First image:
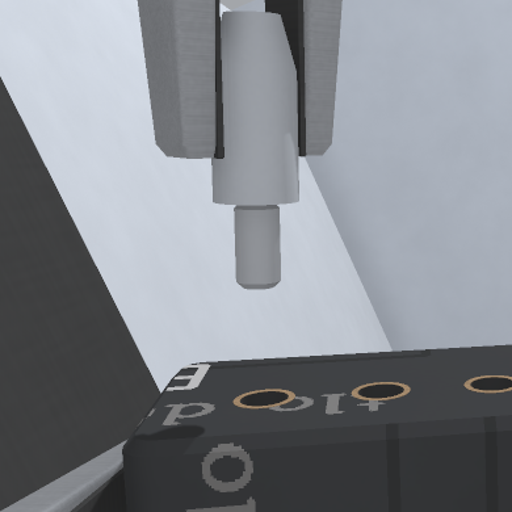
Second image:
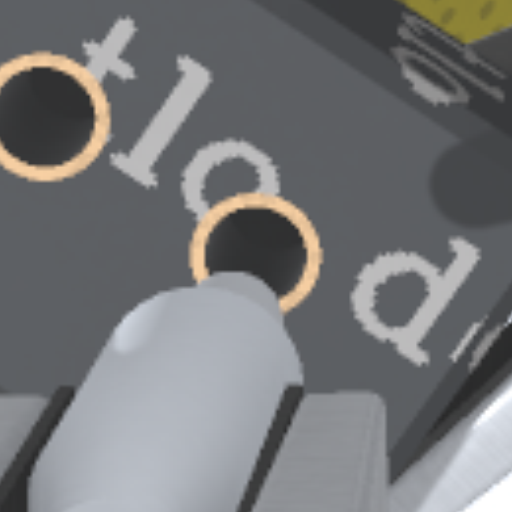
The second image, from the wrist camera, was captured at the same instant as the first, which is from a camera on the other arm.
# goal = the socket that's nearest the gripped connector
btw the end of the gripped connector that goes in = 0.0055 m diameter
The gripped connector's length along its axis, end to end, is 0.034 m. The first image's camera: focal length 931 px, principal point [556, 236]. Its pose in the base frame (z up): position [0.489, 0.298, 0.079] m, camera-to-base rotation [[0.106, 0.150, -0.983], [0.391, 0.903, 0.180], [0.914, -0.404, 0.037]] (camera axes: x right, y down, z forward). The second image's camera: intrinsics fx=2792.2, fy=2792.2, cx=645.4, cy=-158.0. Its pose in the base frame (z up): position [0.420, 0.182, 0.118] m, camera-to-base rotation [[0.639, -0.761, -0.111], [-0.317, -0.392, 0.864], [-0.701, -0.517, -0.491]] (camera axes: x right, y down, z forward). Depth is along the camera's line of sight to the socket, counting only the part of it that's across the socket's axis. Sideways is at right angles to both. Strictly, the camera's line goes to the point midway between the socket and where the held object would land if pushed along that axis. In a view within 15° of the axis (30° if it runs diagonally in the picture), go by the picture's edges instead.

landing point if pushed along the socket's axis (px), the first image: [265, 402]
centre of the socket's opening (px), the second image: [255, 255]
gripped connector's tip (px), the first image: [258, 286]
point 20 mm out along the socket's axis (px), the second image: [211, 371]
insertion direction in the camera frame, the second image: [-0.02, -0.16, 0.99]
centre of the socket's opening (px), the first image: [264, 398]
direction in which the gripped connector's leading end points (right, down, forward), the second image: [0.01, -0.16, 0.99]
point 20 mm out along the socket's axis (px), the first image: [256, 249]
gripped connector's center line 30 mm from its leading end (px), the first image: [252, 48]
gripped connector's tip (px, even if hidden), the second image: [234, 314]
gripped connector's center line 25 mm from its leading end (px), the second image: [150, 491]
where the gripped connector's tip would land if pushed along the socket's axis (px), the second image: [266, 230]
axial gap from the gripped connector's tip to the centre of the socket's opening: 15.4 mm
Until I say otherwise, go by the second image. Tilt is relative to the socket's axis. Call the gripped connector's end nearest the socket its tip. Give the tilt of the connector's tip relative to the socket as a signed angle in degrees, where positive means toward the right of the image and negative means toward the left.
+2°
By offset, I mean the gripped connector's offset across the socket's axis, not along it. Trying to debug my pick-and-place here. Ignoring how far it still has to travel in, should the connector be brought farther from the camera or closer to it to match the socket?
Farther
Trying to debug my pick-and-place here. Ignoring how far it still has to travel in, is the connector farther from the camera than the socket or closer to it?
Closer
